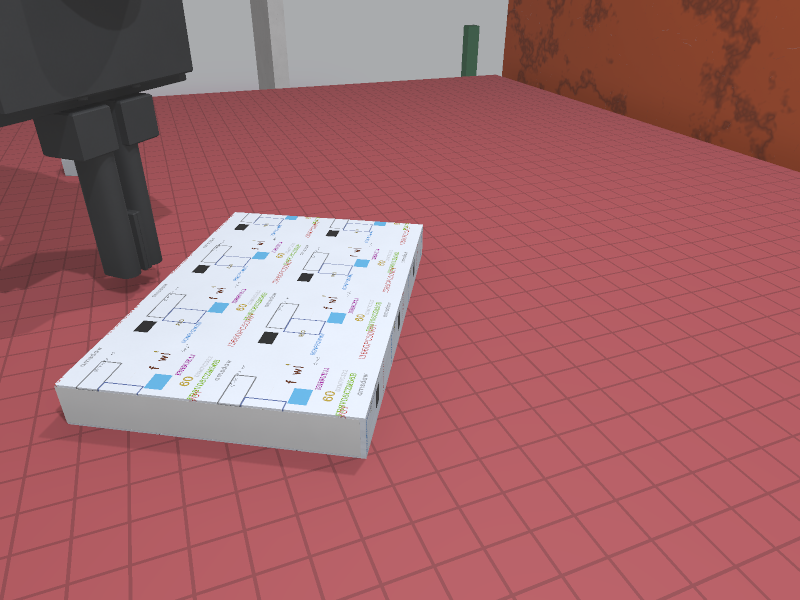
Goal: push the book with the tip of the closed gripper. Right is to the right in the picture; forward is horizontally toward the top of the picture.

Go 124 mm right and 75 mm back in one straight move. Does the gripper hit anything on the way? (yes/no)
yes
